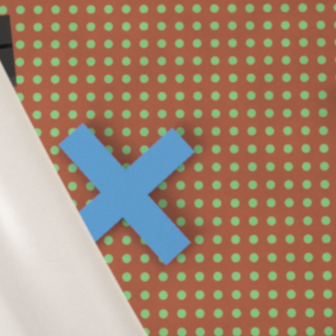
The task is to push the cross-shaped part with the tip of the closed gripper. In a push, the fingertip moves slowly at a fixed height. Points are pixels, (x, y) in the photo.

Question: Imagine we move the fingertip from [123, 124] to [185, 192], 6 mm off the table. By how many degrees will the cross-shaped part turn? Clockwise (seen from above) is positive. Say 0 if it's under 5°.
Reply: 40
